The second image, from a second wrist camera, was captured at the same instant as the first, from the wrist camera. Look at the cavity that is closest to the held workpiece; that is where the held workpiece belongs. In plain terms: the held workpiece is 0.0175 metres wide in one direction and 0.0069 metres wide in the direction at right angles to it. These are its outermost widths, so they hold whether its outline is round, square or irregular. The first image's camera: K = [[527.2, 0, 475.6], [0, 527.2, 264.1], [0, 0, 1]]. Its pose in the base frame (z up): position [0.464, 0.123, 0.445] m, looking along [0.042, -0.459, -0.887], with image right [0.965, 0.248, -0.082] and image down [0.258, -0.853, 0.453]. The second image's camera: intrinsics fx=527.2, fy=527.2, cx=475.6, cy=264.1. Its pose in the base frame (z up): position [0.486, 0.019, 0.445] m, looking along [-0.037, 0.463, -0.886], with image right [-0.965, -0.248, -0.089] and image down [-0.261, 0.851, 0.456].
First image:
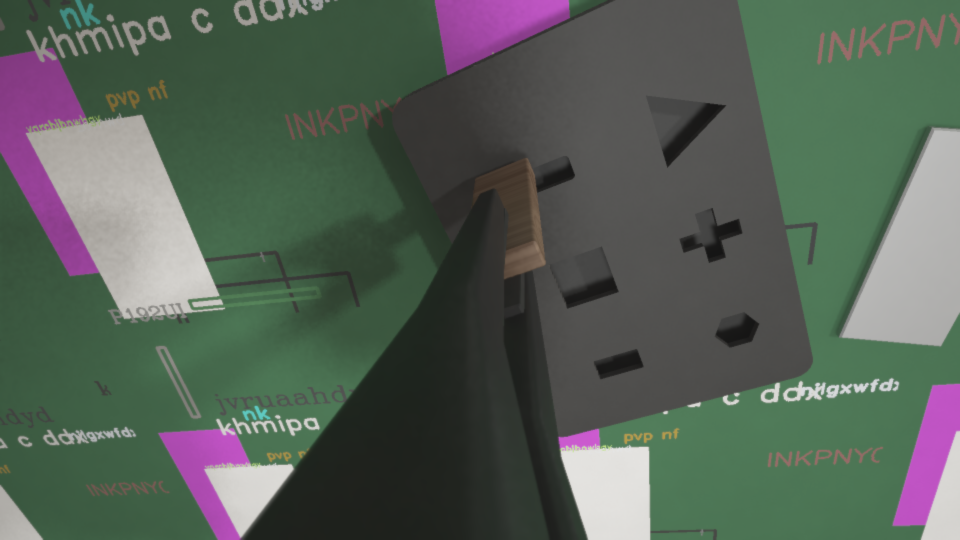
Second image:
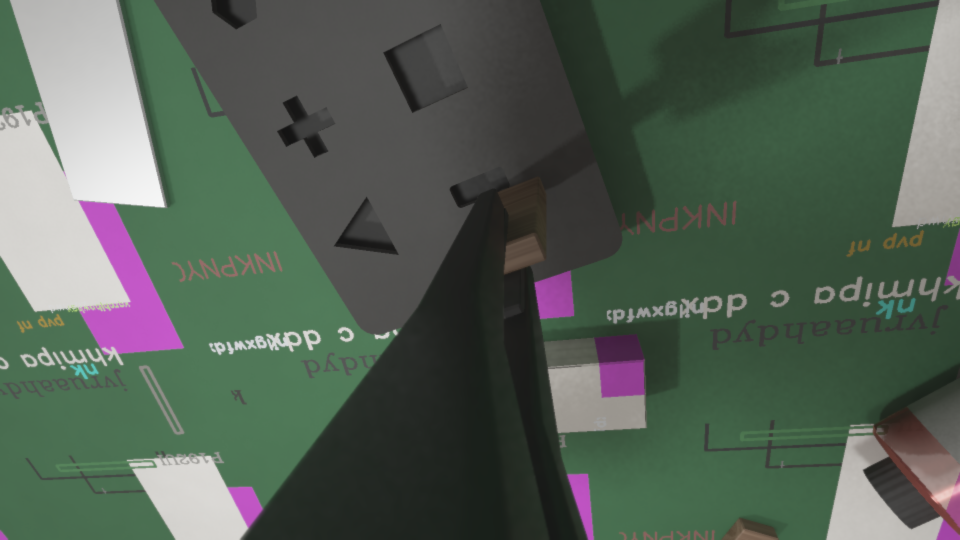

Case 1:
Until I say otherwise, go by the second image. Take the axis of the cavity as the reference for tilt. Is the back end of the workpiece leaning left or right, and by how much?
Left, 2°
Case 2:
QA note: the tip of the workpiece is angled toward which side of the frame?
Right
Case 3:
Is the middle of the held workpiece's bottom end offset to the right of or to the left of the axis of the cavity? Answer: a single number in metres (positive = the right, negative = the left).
0.0120
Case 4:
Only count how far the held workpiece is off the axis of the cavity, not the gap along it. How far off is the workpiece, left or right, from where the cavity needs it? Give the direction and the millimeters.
12.0 mm right
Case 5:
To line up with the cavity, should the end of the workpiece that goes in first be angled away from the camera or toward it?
toward
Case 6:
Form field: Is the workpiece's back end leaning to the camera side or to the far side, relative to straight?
The back end leans 4° to the camera side.
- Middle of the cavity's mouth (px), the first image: (543, 177)
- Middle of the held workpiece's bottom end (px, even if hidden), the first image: (504, 177)
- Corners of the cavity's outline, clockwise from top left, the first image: (510, 177), (567, 154), (576, 177), (520, 199)
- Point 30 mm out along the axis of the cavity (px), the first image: (546, 212)
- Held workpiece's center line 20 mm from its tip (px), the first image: (504, 204)
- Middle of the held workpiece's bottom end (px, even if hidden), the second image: (516, 195)
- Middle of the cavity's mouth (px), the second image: (479, 187)
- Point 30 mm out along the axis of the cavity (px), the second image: (470, 224)
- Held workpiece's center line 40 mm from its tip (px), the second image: (508, 239)
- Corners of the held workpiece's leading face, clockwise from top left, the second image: (489, 196), (538, 177), (544, 194), (496, 213)
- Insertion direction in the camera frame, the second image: [0.09, -0.46, 0.89]
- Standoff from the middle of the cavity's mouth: 0.0036 m
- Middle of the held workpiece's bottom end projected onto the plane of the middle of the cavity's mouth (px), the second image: (517, 191)
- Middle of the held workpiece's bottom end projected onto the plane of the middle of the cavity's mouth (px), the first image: (505, 173)
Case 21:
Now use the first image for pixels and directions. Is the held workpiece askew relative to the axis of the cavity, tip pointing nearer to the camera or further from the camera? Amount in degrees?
Nearer, 4 degrees
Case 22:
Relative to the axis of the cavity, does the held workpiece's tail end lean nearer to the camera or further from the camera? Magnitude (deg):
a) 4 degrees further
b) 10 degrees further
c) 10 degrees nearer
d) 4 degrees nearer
a
